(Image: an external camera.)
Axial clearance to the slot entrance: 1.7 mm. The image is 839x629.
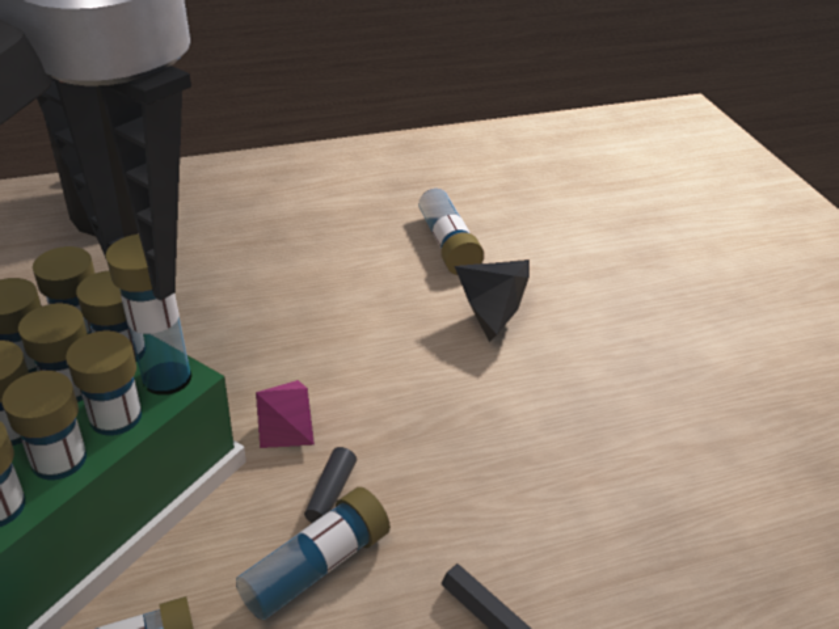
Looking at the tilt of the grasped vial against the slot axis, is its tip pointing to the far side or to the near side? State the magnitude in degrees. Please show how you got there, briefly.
If it were straight, the grasped vial would be seen about 47° from end-on
It's seen about 49° from end-on
Its upper end leans 49 - 47 = 2° to the far side, so its tip points to the near side
Answer: Near side, 2 deg
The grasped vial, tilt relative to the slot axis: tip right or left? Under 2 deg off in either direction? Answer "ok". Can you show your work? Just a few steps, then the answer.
Tip at (166, 376)
50 mm back along its center line: (148, 297)
If it were straight, that would be at (151, 299)
The difference has a component of 2.4 px left
At about 2.21 px/mm, that's 2.4 / 2.21 = 1.1 mm
Its upper end leans asin(1.1 / 50) = 1° that way, so its tip points right
Answer: ok
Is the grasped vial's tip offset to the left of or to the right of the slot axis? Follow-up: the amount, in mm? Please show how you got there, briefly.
Tip at (166, 376), slot at (167, 378)
Gap along the axis ≈ 1.7 mm
Pushed straight in, it lands at (166, 378)
Its miss has a component of 0.4 px left
Scale that way ≈ 2.05 px/mm
Offset = 0.4 / 2.05 = 0.2 mm
Answer: Left, 0.2 mm
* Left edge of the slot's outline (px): (142, 383)
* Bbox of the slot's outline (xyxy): [142, 361, 191, 395]
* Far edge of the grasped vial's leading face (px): (163, 362)
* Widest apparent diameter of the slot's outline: 50 px
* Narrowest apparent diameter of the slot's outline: 33 px
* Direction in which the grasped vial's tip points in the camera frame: [-0.01, 0.79, 0.62]
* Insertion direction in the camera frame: [-0.04, 0.77, 0.64]
